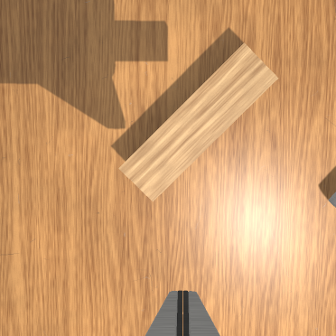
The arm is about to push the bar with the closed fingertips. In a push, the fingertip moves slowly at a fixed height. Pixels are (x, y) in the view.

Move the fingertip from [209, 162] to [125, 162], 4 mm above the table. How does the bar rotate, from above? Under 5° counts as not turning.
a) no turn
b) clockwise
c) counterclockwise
b
